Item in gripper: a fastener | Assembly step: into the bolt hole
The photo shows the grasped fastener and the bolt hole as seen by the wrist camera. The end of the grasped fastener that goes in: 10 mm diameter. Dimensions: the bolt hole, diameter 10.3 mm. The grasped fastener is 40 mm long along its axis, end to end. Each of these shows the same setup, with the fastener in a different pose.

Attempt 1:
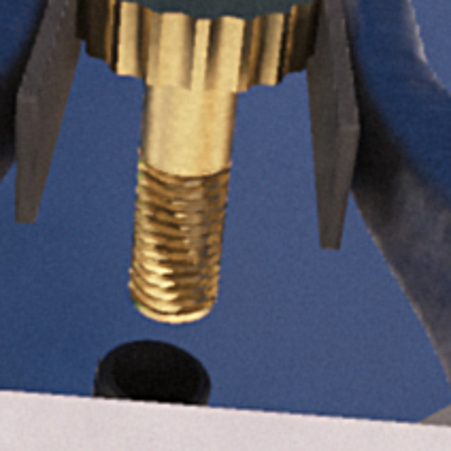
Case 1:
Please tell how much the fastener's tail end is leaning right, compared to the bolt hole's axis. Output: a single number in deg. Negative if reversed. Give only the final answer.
-6
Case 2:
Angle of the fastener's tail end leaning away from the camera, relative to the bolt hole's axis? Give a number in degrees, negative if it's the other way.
-1
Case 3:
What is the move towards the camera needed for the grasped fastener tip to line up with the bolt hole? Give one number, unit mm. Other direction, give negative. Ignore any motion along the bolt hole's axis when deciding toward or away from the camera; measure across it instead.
1.6
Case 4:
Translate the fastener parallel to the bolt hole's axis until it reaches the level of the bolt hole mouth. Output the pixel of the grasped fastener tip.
(156,365)

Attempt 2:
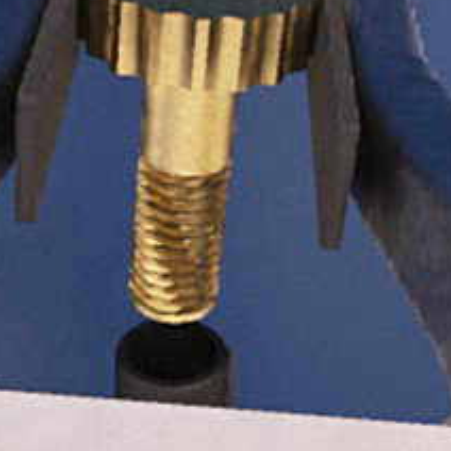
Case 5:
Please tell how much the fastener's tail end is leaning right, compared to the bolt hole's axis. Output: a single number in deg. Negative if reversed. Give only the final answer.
3
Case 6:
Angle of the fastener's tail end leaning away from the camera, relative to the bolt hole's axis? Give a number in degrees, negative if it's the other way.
1
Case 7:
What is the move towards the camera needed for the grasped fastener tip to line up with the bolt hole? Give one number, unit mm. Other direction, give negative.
-0.1
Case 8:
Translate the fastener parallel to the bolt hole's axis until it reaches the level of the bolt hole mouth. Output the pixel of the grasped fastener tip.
(171,351)

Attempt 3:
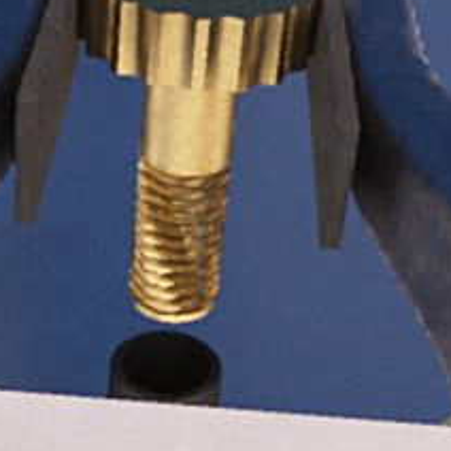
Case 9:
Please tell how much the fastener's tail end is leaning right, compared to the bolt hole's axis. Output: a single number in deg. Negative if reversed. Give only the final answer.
0
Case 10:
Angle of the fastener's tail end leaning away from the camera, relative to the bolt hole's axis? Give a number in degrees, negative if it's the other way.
0
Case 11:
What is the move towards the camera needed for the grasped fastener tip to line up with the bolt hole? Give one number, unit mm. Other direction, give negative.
0.0
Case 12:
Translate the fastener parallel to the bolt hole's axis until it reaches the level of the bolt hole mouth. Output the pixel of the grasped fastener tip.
(166,364)

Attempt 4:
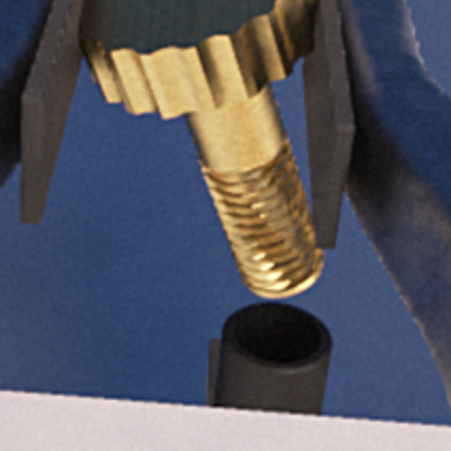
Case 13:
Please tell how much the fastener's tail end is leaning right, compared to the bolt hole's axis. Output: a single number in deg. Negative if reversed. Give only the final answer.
-19
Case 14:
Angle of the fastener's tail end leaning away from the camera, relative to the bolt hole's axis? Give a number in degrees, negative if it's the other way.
-11
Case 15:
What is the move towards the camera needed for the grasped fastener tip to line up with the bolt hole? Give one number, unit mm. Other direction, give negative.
1.5
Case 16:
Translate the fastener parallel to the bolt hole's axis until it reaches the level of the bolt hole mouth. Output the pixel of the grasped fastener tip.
(275,325)

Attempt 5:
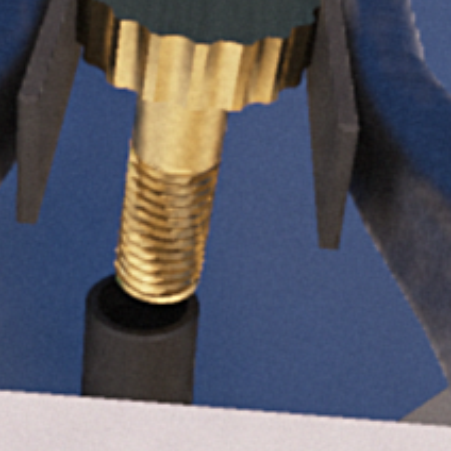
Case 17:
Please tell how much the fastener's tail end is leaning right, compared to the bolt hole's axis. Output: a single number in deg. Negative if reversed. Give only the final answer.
3
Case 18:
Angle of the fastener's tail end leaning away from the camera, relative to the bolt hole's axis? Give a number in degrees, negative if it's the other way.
-7
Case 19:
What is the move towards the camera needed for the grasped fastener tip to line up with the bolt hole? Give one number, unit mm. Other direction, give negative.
2.8
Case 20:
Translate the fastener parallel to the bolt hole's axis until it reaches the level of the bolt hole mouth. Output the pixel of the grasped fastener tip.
(156,287)

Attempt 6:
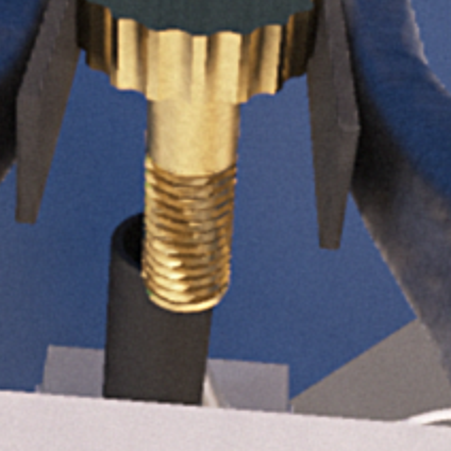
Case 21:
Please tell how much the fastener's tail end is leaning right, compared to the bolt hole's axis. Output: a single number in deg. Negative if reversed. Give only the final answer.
-2
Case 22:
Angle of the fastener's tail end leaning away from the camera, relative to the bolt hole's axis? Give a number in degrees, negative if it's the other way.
0
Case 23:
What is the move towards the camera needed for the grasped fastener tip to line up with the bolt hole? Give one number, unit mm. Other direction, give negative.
-7.4
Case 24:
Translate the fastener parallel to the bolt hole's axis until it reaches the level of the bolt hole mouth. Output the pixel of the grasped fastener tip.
(185,285)

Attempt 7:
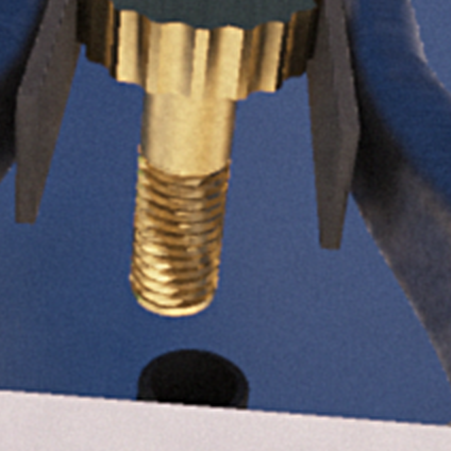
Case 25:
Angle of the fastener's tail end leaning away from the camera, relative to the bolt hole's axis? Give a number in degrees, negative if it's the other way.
-3
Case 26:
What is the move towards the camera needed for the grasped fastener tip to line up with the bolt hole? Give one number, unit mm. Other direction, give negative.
1.9
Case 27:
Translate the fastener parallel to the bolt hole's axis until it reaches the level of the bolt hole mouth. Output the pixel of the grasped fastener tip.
(165,369)

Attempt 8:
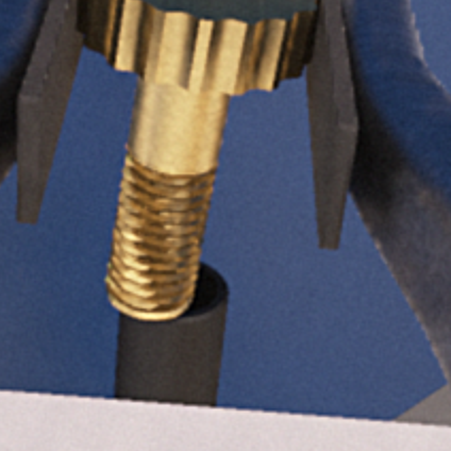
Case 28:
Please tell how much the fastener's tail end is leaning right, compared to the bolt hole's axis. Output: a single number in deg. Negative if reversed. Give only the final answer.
4
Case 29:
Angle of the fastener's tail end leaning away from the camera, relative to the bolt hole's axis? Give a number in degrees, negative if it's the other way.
0
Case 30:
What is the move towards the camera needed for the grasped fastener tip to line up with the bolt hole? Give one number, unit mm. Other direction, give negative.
-9.1
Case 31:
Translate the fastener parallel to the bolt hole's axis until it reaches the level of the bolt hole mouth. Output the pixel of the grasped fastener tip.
(145,332)
